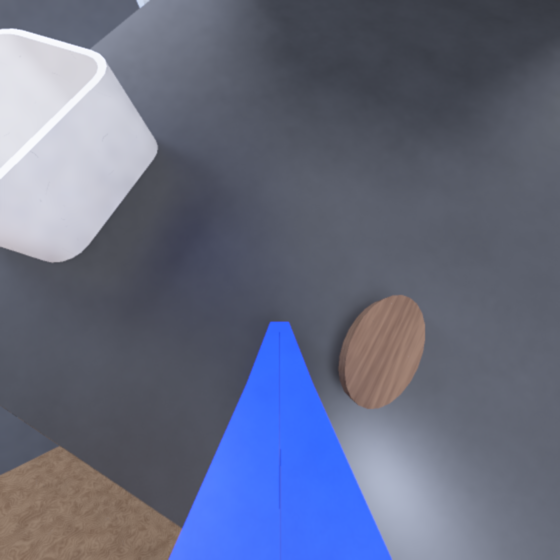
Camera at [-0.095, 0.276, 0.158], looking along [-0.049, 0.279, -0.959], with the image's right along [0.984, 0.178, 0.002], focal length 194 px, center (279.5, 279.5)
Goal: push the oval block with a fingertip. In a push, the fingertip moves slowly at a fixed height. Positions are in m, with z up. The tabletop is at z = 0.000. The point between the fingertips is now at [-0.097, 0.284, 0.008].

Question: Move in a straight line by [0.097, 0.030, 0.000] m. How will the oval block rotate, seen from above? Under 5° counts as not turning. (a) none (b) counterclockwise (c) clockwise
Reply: c
